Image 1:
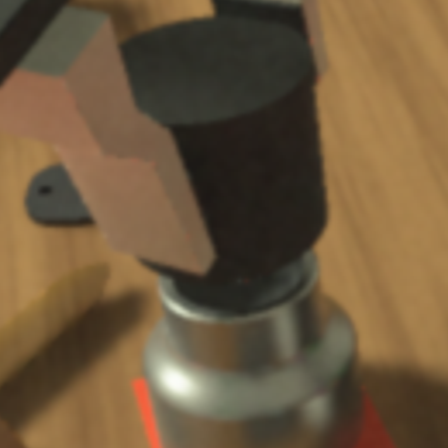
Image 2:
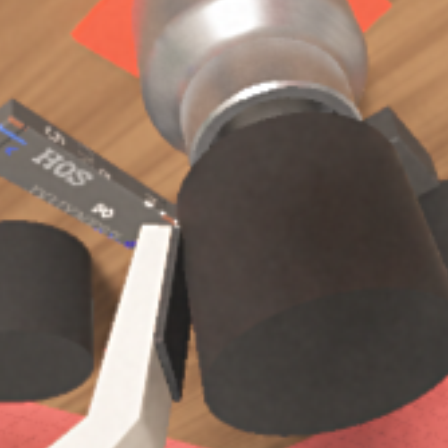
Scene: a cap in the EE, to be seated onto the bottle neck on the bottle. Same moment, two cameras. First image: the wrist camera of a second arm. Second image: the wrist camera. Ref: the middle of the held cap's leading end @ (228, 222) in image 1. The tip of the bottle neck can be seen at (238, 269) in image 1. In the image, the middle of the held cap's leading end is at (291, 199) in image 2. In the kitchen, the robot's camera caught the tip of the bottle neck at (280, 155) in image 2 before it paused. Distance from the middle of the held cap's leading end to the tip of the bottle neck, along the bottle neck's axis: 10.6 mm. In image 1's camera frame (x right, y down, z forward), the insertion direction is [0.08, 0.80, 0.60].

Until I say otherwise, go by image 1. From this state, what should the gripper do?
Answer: It's lined up and straight, so guide it straight on.
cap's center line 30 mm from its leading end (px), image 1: (203, 75)
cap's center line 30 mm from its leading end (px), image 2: (336, 359)
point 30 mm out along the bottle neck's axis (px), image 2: (322, 297)
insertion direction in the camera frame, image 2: [-0.24, -0.76, 0.60]
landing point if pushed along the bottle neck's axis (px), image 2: (278, 154)
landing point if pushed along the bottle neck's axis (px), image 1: (235, 269)
